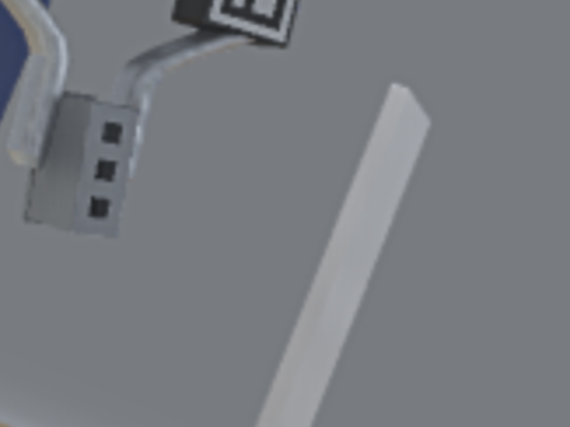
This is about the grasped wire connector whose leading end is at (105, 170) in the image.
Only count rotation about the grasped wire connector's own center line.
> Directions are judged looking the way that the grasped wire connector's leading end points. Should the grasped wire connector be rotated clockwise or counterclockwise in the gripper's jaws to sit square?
Counterclockwise
